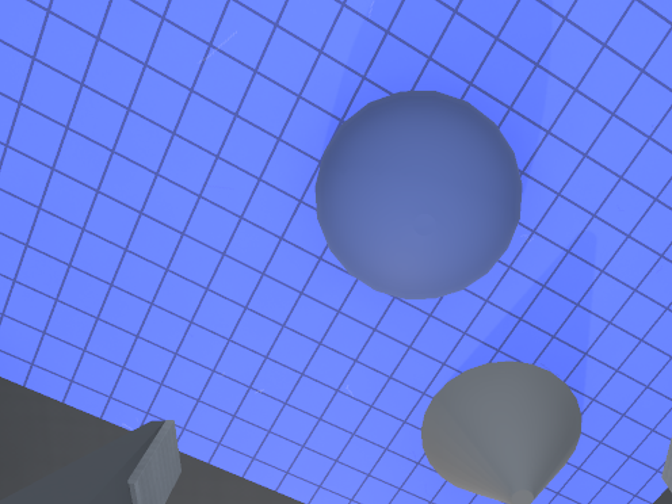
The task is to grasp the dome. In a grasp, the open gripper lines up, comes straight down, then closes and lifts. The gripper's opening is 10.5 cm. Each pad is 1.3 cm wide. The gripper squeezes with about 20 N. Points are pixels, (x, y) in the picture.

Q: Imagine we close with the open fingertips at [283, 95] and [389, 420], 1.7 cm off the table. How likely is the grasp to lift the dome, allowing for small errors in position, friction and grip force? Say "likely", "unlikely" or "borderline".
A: unlikely
